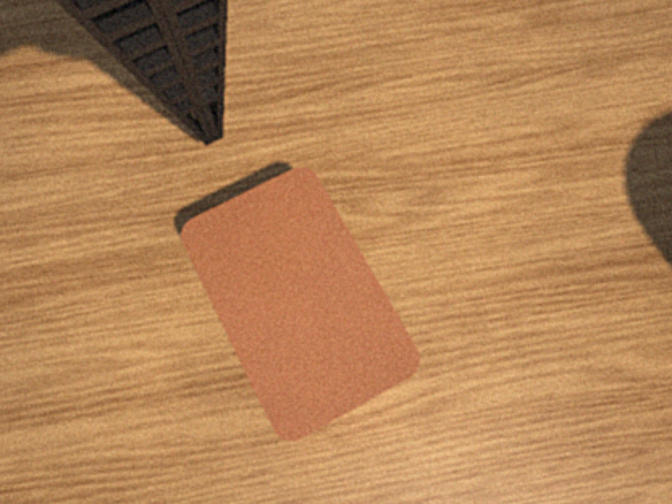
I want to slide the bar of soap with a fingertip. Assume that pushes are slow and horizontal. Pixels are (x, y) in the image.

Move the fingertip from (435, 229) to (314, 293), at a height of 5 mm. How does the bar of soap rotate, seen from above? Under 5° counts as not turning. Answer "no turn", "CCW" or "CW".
no turn

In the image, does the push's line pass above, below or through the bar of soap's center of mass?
Through it

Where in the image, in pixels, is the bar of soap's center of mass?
(297, 299)

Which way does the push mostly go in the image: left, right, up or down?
left
